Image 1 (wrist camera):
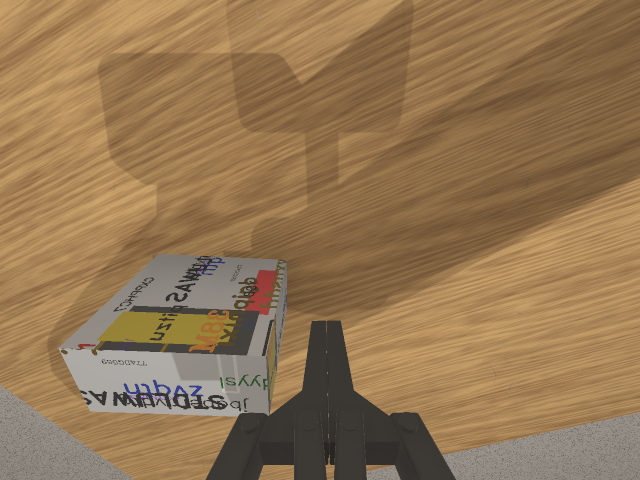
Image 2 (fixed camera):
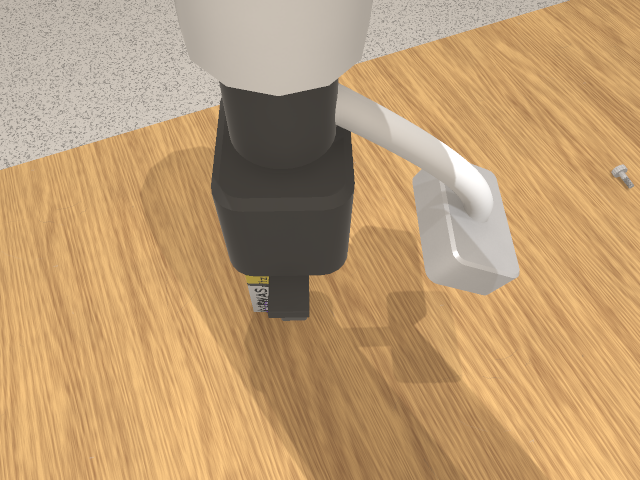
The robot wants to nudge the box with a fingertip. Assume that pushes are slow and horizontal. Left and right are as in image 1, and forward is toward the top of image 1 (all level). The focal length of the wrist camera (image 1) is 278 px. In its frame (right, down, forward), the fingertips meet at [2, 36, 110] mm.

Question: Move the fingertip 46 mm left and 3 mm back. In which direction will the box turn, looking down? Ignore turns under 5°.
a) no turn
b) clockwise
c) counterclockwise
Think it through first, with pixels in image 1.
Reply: The push goes from [326, 331] to [211, 336].
In image 1, it goes mostly left.
The center of mass is at [205, 322]. Projected to the push's height, it's at [187, 357].
The push's line passes above the center of mass.
Pushing left, above the center of mass, turns it counterclockwise.
Answer: c
